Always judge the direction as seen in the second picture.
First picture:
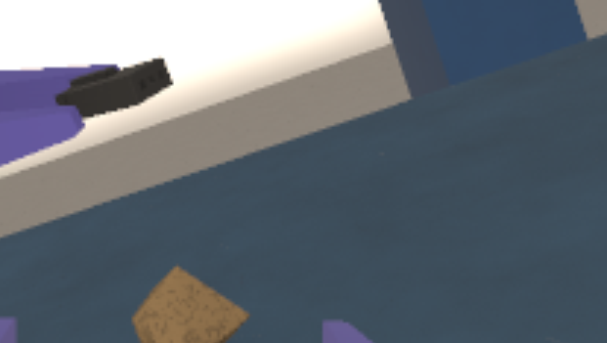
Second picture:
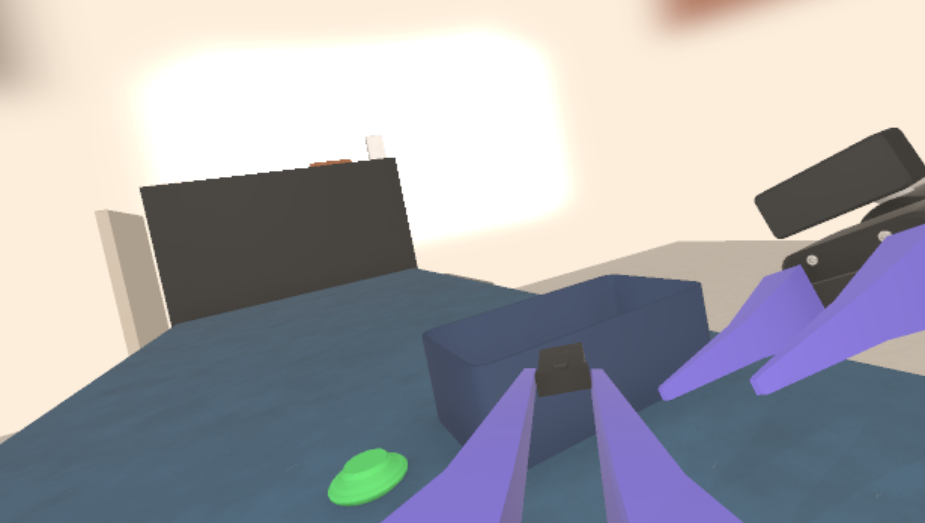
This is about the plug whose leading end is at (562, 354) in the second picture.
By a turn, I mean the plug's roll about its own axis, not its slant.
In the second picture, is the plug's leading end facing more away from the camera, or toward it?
away

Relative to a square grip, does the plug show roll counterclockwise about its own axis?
yes
